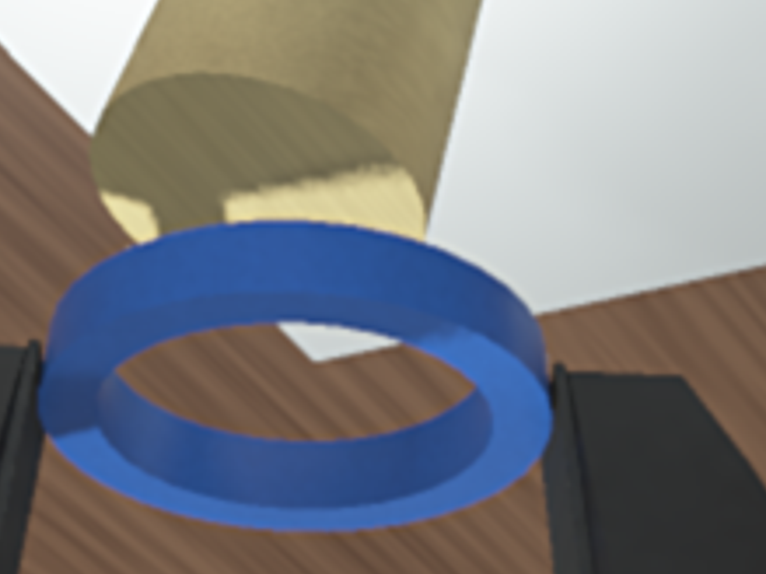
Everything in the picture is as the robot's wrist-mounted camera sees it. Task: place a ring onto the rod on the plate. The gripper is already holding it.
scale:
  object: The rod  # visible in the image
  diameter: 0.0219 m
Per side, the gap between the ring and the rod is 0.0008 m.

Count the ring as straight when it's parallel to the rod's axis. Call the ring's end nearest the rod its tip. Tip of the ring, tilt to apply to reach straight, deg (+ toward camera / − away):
-2°

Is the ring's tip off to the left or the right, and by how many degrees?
The left, 14°

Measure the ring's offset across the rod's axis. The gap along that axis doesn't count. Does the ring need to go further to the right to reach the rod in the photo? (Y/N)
N

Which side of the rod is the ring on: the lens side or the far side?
the far side
